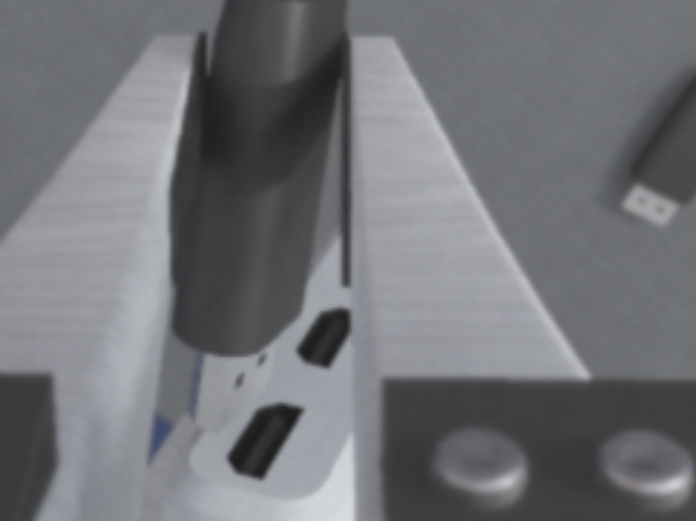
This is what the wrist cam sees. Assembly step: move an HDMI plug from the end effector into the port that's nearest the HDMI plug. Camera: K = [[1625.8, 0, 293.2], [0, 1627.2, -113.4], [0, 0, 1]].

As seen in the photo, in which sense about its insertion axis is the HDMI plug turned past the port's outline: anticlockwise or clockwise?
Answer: clockwise
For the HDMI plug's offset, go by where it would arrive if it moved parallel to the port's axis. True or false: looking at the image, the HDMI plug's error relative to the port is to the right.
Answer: False
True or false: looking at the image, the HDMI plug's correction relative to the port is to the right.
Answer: True
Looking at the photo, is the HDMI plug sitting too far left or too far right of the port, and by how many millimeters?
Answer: Too far left, 4.3 mm
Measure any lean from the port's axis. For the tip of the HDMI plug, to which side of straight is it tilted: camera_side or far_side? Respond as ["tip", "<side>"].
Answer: ["tip", "camera_side"]
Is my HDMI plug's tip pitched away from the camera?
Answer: No.
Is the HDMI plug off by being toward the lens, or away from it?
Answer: Away from the lens, 0.9 mm.
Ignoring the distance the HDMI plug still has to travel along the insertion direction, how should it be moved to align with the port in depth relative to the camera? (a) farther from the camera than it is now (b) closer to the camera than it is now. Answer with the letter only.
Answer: b
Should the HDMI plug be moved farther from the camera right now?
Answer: No
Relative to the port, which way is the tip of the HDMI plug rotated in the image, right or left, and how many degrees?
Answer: Left, 4.7 degrees
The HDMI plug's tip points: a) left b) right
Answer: a
